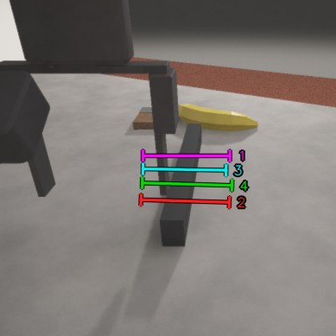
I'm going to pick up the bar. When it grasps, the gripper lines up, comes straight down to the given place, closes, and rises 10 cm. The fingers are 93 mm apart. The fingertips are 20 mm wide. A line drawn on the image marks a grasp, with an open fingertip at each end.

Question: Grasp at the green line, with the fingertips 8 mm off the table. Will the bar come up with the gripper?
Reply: Yes
